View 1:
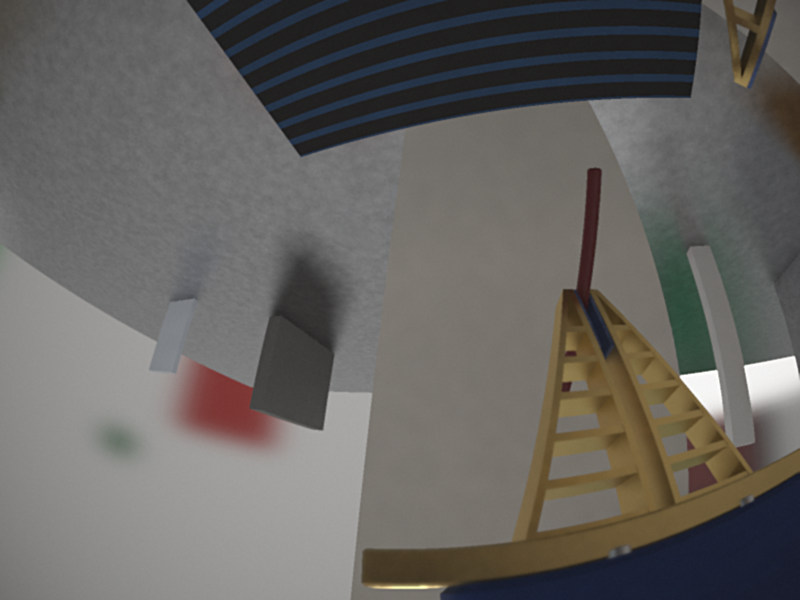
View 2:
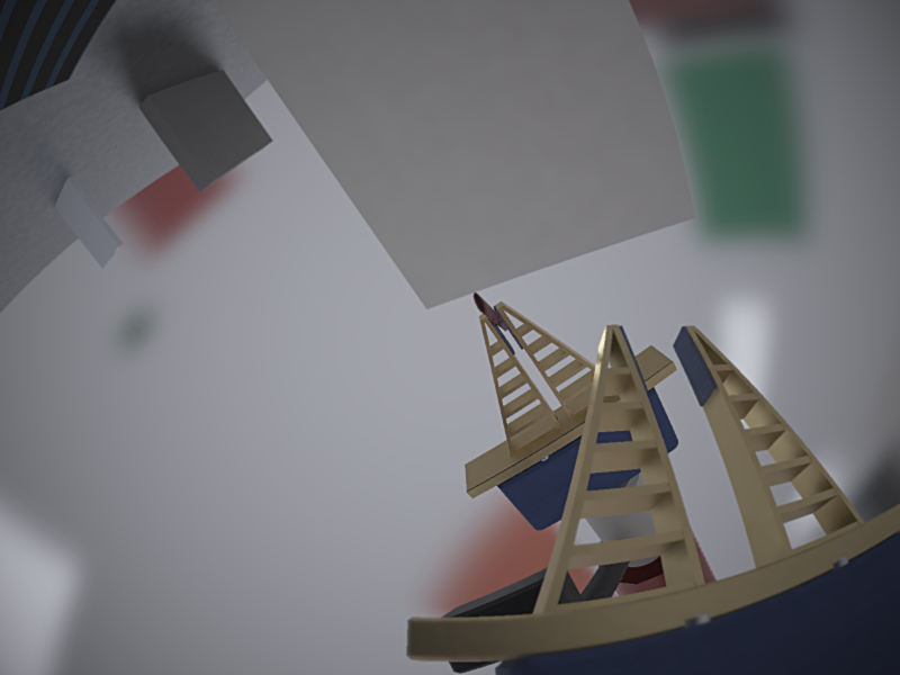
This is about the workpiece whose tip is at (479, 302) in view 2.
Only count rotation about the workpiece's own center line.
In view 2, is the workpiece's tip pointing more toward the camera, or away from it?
Toward

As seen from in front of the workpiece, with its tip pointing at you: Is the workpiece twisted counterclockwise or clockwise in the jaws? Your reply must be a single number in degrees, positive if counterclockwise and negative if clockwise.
-6.5

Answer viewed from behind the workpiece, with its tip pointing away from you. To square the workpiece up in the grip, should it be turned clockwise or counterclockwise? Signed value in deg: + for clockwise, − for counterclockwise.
6.5

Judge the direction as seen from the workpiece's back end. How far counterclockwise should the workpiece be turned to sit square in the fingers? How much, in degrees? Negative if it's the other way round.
-6.5
